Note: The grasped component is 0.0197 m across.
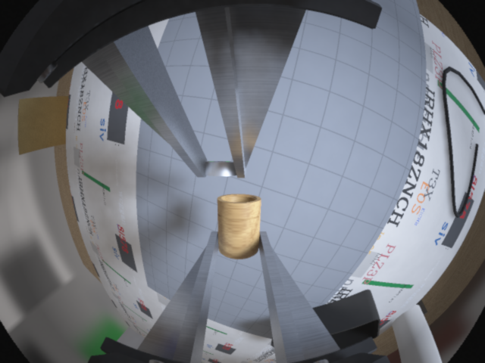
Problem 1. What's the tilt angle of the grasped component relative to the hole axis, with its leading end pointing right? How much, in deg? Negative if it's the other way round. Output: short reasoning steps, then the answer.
Leading end at (221, 174)
10 mm back along its center line: (221, 157)
If it were straight, that would be at (221, 157)
The difference has a component of 0.1 px right
At about 1.68 px/mm, that's 0.1 / 1.68 = 0.1 mm
Its tail end leans asin(0.1 / 10) = 1° that way, so its leading end points left
Answer: -1
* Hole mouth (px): (239, 198)
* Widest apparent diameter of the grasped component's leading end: 33 px
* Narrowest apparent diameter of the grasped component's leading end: 3 px
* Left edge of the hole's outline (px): (222, 198)
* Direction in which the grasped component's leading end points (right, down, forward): [-0.02, 0.99, 0.16]
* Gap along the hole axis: 14.9 mm
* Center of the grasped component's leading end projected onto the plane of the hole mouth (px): (221, 198)
